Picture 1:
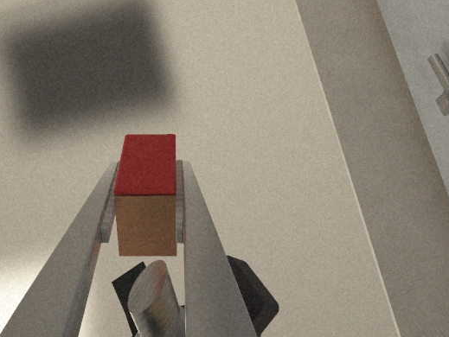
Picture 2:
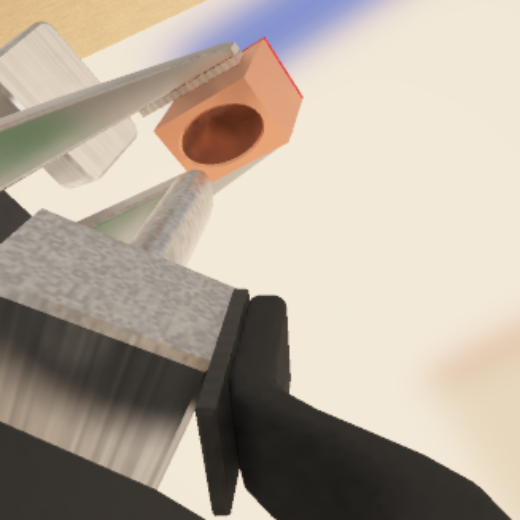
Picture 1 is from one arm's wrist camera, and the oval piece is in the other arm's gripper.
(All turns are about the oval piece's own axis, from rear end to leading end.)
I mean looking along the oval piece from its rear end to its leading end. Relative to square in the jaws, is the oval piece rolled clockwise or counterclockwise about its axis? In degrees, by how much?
Clockwise, 26°
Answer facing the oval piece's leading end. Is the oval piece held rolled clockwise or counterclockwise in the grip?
Counterclockwise
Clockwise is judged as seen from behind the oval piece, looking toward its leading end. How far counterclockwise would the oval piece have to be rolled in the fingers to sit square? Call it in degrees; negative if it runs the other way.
26
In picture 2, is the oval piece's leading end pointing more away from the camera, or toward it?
Away
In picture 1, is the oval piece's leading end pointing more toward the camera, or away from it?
Toward
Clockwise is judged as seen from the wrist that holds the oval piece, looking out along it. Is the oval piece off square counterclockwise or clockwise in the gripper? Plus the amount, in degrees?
Clockwise, 26°
